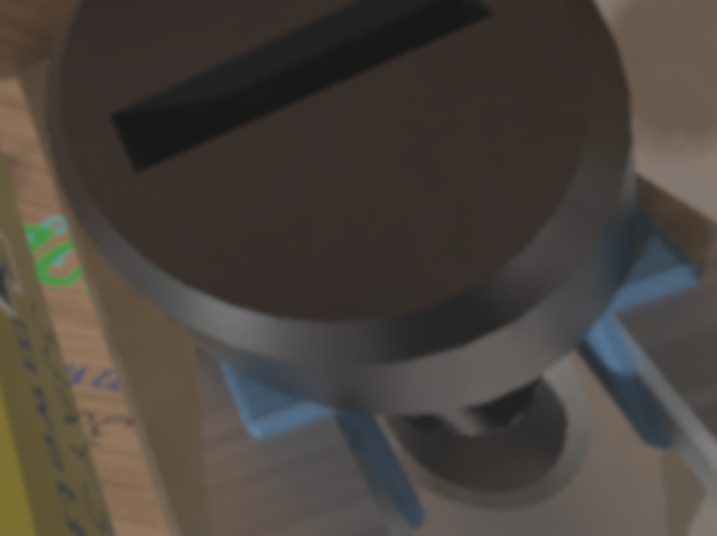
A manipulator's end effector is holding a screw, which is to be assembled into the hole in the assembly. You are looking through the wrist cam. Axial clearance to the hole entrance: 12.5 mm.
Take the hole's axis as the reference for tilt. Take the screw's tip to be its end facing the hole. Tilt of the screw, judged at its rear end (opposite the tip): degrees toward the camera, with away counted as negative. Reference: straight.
6°

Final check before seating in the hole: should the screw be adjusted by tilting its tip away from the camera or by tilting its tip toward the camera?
It should be adjusted by tilting its tip 6° toward the camera.
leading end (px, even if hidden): x=440, y=345
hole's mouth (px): x=464, y=393
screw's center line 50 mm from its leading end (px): x=330, y=145
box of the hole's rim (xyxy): [372, 310, 565, 485]
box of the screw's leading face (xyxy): [355, 266, 534, 432]
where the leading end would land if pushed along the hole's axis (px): x=462, y=392
